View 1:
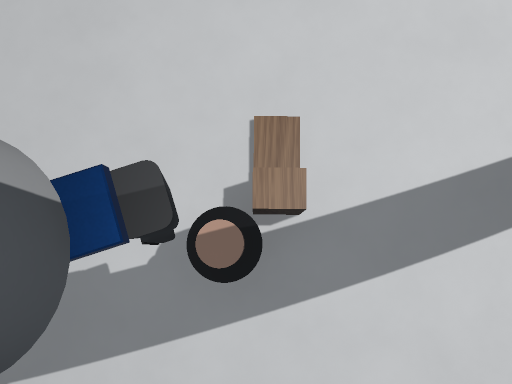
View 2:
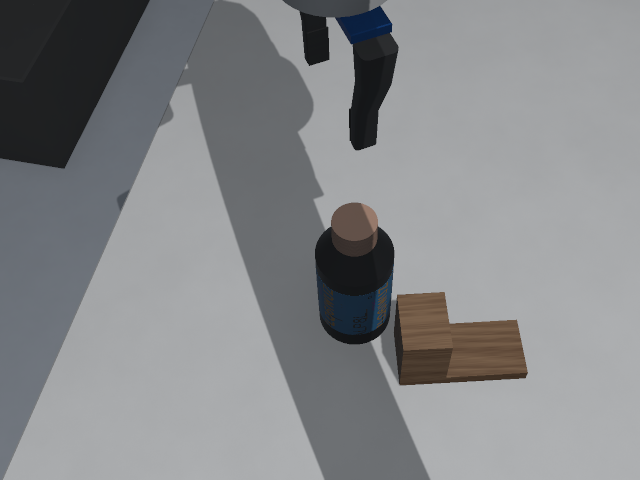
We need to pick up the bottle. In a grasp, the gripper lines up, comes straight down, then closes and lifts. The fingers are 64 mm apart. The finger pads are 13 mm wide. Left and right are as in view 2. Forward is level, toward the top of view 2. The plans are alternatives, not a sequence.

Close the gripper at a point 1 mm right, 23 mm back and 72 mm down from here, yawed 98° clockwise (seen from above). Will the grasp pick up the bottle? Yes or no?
No

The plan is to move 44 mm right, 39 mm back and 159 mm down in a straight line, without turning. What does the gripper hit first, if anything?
The bottle

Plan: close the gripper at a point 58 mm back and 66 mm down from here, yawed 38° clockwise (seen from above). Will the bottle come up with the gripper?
Yes.

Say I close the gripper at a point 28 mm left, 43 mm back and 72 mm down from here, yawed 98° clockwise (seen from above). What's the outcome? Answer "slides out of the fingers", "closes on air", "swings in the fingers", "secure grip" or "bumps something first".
bumps something first

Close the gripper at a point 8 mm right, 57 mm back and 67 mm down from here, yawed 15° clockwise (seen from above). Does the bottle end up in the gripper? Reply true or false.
true

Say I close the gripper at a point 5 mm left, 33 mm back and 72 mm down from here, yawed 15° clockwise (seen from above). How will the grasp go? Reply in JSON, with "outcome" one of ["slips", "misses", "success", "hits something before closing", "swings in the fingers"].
{"outcome": "hits something before closing"}

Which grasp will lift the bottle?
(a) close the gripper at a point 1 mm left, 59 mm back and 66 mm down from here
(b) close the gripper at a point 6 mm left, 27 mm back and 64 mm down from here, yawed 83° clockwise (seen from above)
(a)

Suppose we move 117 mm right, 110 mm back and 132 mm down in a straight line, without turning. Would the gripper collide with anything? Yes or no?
No

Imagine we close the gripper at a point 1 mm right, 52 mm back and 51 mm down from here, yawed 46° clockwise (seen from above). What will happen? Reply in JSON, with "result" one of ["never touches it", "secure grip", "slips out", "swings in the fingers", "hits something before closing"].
{"result": "secure grip"}

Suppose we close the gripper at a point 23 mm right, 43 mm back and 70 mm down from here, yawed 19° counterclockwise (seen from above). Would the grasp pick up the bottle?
No
